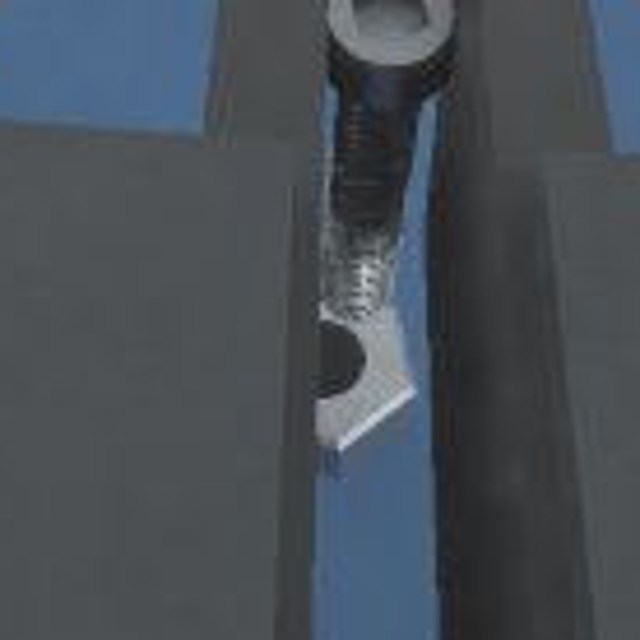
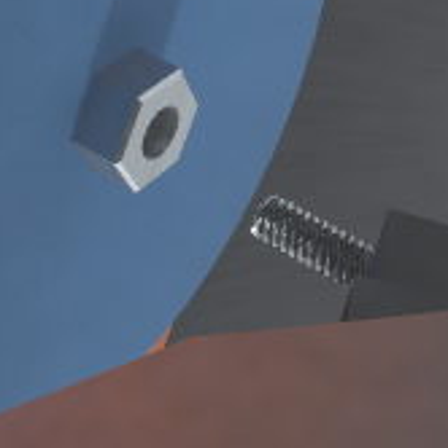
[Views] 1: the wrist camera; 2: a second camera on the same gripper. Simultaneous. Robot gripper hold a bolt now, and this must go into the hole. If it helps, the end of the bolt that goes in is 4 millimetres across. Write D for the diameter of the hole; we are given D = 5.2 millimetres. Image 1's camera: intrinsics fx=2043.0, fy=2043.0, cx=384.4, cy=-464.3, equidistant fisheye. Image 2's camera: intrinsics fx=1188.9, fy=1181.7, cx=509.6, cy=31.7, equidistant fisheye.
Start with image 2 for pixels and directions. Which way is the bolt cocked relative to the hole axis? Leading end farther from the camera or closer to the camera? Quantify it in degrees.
1 degree closer
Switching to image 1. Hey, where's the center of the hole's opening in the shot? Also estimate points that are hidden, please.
(322, 359)
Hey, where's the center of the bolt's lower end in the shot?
(354, 292)
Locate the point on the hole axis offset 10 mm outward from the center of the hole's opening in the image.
(321, 287)
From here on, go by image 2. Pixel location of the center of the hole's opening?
(160, 132)
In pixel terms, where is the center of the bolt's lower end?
(263, 214)
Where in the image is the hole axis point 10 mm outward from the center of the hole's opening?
(256, 181)
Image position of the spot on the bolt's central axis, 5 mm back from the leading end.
(314, 242)
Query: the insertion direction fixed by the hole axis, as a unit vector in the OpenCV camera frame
[-0.89, -0.37, 0.26]
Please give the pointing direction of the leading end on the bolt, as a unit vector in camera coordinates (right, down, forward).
[-0.88, -0.41, 0.24]
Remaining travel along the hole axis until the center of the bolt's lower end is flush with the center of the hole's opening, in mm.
11.9 mm
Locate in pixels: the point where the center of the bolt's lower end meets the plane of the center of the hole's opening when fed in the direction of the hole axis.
(149, 154)
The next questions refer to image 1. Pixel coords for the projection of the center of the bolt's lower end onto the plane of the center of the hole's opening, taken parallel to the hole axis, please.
(352, 377)
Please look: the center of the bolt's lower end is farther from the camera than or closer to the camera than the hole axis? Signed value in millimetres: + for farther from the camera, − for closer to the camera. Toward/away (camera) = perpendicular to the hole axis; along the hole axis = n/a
-1.2
